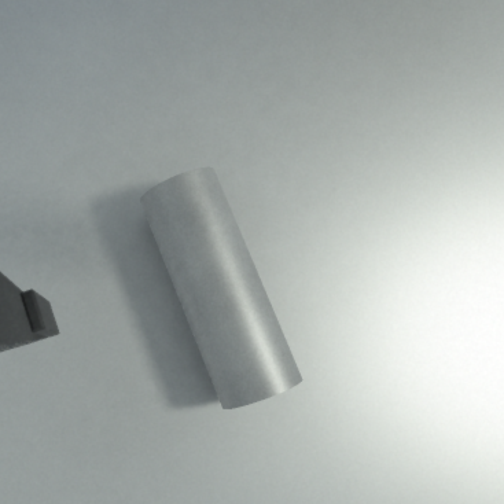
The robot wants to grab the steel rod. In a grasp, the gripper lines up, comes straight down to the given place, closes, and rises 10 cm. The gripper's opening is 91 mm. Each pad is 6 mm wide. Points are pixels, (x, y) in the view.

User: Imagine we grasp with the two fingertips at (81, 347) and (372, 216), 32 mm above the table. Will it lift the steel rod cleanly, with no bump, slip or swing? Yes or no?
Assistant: No
